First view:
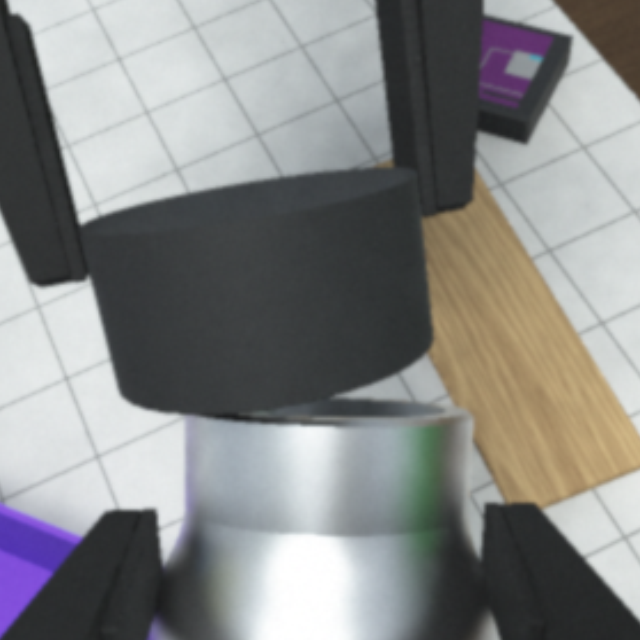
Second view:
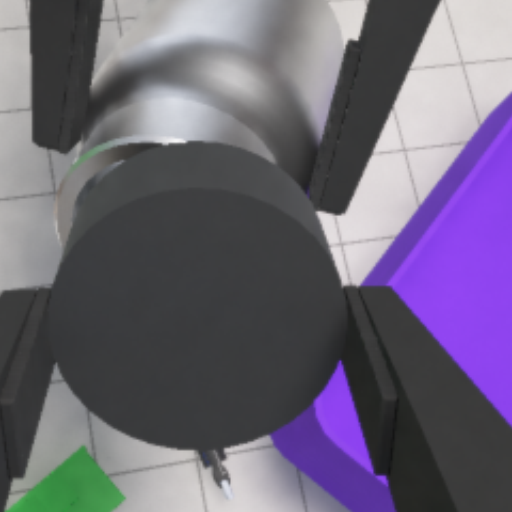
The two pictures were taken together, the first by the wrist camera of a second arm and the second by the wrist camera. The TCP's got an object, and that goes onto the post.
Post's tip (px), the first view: x=329, y=406
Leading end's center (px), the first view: x=276, y=358
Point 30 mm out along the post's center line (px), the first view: x=333, y=226
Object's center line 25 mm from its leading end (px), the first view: x=249, y=206
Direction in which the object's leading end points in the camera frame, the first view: [0.15, 0.90, 0.40]
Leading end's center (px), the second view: x=196, y=265
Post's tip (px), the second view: x=162, y=239
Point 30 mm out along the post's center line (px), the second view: x=123, y=331
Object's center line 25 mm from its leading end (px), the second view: x=197, y=325
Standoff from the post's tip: 8 mm
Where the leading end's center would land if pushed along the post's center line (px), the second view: x=204, y=243
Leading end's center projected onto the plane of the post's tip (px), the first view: x=275, y=406

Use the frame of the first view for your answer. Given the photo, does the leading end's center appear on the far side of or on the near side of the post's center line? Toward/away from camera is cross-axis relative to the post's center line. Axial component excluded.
Near side

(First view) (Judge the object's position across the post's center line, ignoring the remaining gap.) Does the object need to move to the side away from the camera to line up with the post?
Yes

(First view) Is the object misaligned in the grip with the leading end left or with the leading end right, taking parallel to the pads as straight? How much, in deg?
0°

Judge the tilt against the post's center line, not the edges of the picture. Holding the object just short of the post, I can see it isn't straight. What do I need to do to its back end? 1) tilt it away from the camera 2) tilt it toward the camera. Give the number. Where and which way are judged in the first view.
1

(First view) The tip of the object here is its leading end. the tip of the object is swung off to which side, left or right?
right

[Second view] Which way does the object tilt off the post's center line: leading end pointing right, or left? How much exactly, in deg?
Left, 8°

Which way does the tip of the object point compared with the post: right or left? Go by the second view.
Left
